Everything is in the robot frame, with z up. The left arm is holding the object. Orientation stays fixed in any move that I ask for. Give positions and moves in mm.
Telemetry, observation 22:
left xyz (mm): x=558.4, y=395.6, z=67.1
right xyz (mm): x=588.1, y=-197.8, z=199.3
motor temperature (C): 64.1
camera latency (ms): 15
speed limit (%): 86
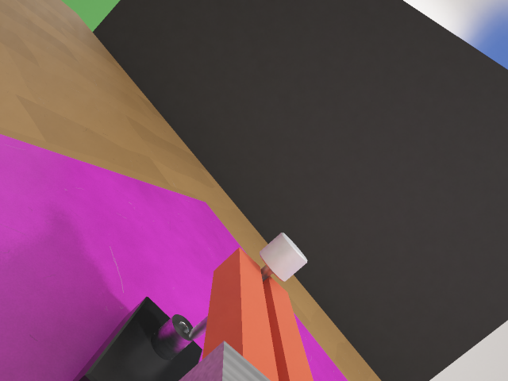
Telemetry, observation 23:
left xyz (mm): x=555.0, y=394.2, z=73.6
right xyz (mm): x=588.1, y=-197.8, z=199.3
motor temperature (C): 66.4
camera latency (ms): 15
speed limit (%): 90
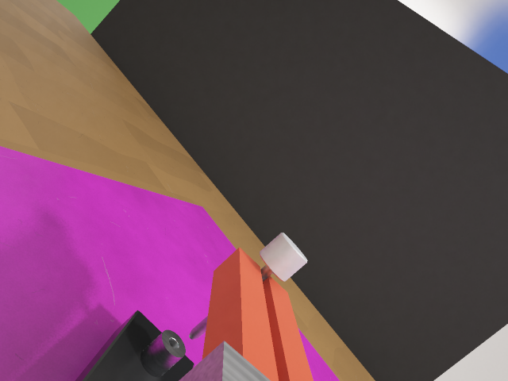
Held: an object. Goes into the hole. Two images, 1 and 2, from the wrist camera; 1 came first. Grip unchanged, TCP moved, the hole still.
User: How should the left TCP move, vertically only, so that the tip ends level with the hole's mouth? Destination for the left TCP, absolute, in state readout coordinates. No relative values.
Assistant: x=555.0, y=394.2, z=65.5

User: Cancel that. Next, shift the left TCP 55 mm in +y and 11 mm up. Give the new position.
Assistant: x=555.0, y=449.2, z=84.6

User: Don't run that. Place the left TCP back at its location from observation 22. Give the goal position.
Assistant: x=558.4, y=395.6, z=67.1
